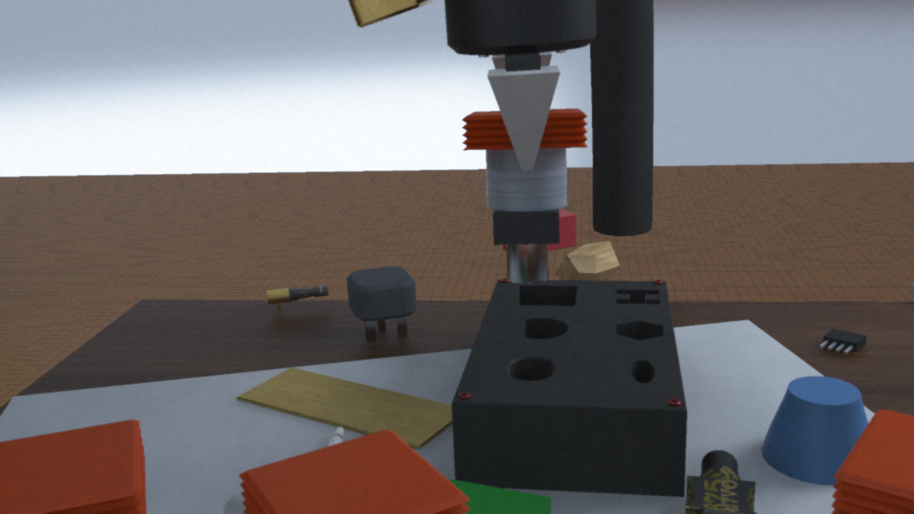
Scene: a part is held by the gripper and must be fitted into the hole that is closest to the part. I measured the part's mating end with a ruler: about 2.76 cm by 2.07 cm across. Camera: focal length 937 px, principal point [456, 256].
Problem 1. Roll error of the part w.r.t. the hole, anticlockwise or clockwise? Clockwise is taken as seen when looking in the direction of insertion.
anticlockwise
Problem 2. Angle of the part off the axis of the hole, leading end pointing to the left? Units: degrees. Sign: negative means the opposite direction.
0
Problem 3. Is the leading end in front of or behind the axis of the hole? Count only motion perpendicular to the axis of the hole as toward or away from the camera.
behind
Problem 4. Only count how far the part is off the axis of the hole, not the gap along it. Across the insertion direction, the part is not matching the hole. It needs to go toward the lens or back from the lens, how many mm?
Toward the lens, 3 mm.
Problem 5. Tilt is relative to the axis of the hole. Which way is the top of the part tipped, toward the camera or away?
away
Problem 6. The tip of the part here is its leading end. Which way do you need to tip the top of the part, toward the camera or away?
toward
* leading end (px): [528, 277]
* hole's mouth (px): [531, 368]
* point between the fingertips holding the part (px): [526, 157]
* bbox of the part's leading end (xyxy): [508, 272, 548, 283]
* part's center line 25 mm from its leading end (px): [527, 228]
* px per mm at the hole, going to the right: 2.0
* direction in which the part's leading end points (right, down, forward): [0.03, 0.98, 0.19]
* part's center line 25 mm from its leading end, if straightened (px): [527, 229]
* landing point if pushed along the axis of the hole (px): [529, 366]
